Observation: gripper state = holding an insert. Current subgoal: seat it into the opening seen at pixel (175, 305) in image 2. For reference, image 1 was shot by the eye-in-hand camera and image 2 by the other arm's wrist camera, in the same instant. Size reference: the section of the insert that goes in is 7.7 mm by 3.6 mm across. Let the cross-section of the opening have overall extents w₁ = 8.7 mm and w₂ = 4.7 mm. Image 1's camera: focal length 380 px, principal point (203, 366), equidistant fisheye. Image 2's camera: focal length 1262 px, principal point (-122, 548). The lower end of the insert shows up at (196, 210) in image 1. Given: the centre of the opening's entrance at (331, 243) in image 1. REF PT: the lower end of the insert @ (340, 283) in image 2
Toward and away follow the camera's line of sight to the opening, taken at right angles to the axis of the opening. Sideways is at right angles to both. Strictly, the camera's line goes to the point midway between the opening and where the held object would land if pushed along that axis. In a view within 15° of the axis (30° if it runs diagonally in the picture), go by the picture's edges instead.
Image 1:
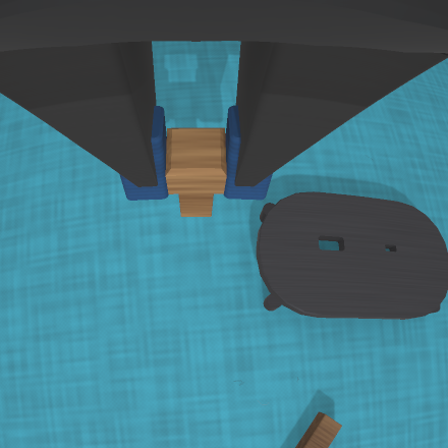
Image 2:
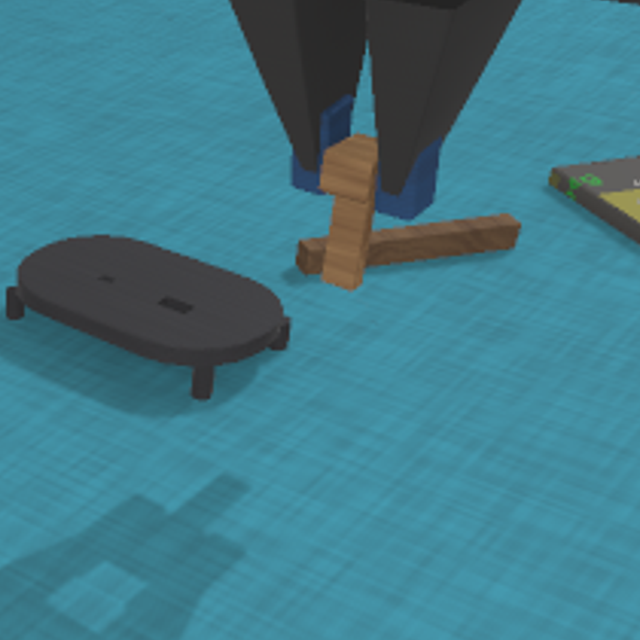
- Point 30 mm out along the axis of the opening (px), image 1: (371, 208)
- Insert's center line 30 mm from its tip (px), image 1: (196, 148)
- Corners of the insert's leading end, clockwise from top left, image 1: (181, 204), (211, 204), (211, 217), (180, 217)
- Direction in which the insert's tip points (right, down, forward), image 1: [-0.02, -0.01, 1.00]
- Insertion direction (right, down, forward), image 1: [-0.02, -0.01, 1.00]
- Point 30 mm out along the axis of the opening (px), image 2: (185, 186)
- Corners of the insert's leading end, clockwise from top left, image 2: (320, 281), (330, 275), (361, 286), (352, 292)
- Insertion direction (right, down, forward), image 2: [0.07, 0.78, 0.62]
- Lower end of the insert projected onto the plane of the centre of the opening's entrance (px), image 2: (327, 365)
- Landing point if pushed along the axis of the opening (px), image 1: (196, 236)
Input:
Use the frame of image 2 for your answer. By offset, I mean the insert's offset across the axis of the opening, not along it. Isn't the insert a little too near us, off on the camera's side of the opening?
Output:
Yes
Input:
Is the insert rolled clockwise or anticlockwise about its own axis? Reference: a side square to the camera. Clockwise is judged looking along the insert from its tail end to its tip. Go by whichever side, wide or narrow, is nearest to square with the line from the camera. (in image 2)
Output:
Clockwise
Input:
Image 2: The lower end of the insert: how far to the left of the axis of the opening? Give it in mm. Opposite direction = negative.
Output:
-35
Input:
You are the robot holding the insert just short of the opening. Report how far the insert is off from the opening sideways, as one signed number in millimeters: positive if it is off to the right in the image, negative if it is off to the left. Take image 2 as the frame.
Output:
+35 mm
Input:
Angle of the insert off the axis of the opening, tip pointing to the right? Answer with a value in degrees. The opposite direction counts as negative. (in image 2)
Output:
0
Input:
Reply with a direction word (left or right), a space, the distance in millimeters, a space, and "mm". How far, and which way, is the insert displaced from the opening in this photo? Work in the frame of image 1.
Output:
left 37 mm
